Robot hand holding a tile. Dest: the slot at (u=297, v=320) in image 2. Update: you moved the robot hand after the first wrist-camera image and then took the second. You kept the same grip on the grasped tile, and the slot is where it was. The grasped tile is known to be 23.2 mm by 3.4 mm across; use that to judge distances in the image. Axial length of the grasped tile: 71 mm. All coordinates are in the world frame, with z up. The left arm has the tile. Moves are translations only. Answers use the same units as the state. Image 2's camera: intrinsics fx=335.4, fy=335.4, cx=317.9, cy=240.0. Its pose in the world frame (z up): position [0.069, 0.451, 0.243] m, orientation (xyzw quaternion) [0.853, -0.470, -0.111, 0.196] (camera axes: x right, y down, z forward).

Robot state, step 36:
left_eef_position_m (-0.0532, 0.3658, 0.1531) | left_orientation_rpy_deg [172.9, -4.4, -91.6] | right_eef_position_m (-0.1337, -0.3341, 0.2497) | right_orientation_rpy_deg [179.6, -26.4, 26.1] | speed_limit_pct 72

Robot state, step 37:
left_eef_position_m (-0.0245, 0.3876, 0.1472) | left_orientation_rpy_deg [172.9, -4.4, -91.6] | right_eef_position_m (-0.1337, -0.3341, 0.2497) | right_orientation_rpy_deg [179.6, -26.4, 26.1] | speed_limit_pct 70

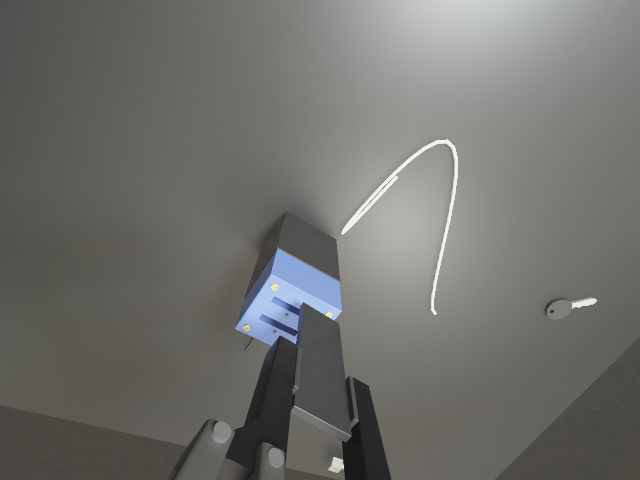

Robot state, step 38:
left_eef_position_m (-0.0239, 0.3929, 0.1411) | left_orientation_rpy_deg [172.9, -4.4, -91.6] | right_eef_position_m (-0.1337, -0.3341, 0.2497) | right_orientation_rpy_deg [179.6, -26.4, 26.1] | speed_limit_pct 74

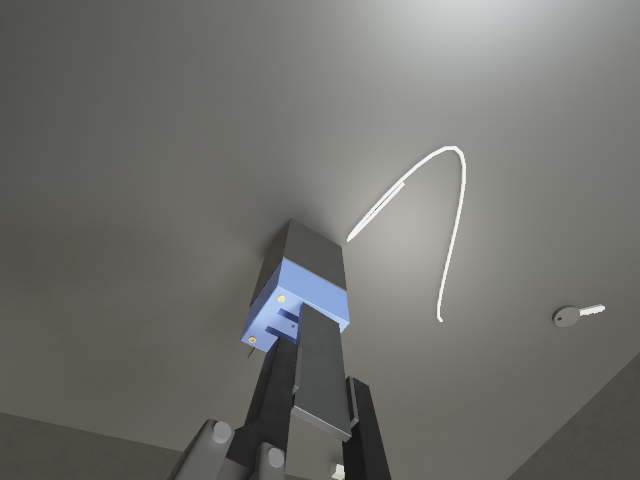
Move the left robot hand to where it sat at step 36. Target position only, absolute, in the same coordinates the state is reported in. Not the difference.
(-0.0532, 0.3658, 0.1531)
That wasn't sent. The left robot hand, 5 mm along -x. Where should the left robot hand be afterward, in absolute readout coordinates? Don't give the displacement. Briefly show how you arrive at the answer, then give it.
Now at (-0.0239, 0.3929, 0.1411)
Move by (-0.0050, 0.0000, 0.0000)
x: -0.0239 - 0.0050 = -0.0289
y: 0.3929 + 0.0000 = 0.3929
z: 0.1411 + 0.0000 = 0.1411
=> (-0.0289, 0.3929, 0.1411)
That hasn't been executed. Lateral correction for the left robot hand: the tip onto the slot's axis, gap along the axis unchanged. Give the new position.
(-0.0359, 0.3997, 0.1411)
